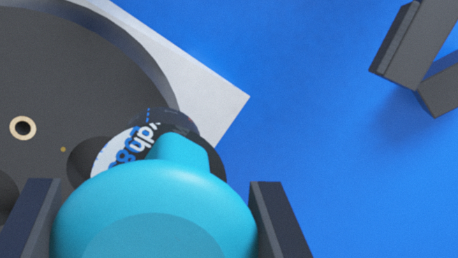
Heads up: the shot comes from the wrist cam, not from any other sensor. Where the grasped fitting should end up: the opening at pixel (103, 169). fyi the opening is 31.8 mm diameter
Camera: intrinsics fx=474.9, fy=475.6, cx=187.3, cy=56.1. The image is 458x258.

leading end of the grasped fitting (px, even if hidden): (161, 142)
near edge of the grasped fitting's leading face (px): (167, 107)
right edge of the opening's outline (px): (140, 174)
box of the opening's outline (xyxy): [66, 136, 140, 201]
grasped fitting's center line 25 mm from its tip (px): (159, 178)
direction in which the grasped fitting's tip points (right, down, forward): [-0.03, -0.29, 0.96]
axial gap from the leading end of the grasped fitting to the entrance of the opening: 25.1 mm
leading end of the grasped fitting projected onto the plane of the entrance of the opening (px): (162, 114)
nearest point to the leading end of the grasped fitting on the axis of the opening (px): (95, 204)

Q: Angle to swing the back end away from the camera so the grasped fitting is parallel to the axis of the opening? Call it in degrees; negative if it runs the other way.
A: -0.5

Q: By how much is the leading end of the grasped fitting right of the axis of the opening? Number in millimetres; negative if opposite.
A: 20.9

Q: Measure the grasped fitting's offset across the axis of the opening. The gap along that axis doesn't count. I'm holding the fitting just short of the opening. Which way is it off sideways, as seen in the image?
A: Right.

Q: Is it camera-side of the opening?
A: Yes.

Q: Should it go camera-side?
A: No.
